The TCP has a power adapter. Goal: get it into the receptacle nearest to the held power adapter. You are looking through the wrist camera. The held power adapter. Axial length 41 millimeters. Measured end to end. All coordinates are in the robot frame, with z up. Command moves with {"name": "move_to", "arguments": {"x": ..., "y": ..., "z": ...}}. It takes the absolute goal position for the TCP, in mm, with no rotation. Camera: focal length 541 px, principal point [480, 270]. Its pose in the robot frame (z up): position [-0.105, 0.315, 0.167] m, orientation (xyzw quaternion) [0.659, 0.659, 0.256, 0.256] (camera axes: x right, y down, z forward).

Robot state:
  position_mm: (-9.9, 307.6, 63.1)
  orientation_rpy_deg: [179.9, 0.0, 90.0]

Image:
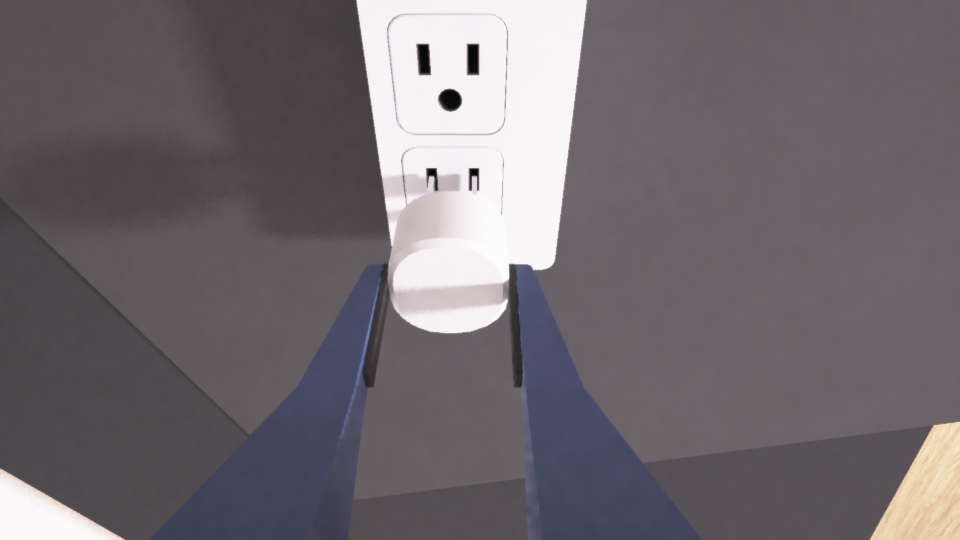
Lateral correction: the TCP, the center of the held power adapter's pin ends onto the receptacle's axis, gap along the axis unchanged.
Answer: {"name": "move_to", "arguments": {"x": -10.3, "y": 307.4, "z": 63.1}}
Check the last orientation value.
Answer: [179.9, 0.0, 90.0]
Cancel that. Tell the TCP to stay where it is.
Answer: {"name": "move_to", "arguments": {"x": -9.9, "y": 307.6, "z": 63.1}}
